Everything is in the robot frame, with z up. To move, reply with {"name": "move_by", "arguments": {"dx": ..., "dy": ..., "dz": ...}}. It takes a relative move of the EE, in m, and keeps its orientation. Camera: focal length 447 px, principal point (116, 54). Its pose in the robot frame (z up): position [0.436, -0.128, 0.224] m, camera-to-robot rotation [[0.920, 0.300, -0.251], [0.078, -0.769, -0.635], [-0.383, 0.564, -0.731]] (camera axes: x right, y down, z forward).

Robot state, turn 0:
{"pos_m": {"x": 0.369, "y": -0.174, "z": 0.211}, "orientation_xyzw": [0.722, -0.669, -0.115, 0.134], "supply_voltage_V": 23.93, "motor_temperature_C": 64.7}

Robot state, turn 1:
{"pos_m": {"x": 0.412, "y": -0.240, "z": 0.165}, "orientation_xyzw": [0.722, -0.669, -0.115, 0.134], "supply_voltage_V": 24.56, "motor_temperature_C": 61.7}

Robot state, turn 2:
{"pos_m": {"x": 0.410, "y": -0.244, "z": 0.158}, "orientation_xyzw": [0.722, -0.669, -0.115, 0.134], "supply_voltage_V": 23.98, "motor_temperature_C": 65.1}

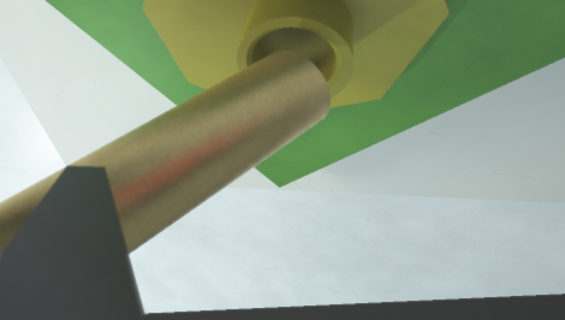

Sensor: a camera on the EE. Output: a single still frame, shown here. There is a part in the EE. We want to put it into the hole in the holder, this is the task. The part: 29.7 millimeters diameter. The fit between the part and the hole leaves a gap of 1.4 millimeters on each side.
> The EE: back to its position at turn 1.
{"name": "move_by", "arguments": {"dx": 0.002, "dy": 0.004, "dz": 0.007}}
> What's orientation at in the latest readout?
[0.722, -0.669, -0.115, 0.134]
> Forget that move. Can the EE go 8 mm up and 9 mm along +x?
{"name": "move_by", "arguments": {"dx": 0.009, "dy": 0.000, "dz": 0.008}}
